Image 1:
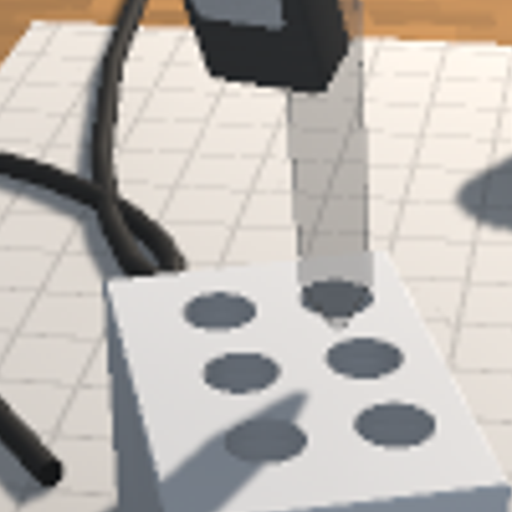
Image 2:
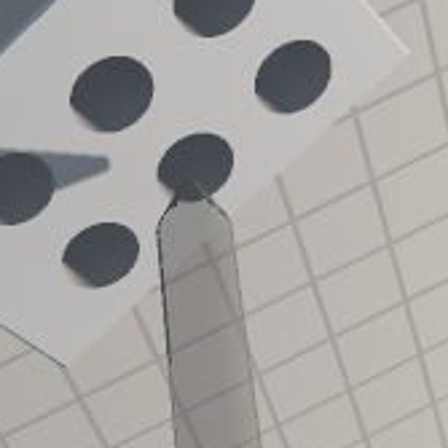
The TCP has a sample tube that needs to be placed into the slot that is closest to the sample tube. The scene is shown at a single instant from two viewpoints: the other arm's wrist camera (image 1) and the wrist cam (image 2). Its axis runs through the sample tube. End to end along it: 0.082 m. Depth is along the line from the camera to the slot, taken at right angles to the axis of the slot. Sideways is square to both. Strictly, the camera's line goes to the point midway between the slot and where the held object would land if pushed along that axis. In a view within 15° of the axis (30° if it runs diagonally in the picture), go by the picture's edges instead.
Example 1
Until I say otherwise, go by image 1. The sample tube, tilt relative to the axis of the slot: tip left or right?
right

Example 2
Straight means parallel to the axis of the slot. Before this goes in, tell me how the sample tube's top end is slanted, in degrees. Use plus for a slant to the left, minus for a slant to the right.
+2°

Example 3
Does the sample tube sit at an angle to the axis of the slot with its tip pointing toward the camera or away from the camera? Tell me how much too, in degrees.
away, 17 deg

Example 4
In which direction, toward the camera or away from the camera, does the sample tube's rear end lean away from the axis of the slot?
toward

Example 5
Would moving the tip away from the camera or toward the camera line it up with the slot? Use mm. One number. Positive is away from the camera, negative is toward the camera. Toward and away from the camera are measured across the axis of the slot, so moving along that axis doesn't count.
2.0

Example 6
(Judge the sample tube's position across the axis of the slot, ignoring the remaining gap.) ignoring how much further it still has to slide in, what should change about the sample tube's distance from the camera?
make it farther
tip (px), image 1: (338, 324)
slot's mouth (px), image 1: (364, 358)
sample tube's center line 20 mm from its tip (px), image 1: (331, 218)
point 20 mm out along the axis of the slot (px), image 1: (365, 230)
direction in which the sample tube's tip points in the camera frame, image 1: [0.09, 0.65, 0.76]
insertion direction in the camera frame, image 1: [0.03, 0.84, 0.54]
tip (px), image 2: (189, 186)
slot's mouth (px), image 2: (195, 168)
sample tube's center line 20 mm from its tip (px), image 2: (201, 296)
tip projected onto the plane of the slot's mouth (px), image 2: (171, 158)
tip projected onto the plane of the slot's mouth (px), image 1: (338, 365)
